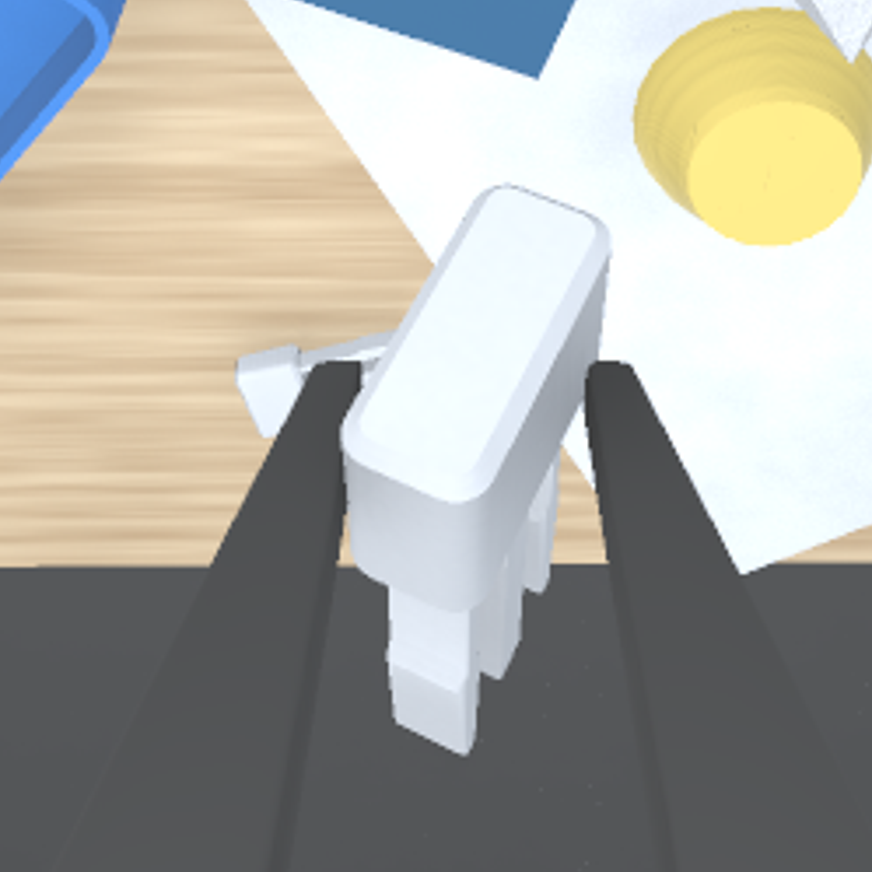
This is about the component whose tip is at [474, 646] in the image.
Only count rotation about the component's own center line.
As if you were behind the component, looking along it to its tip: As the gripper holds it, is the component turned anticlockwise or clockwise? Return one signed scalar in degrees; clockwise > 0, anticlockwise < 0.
25
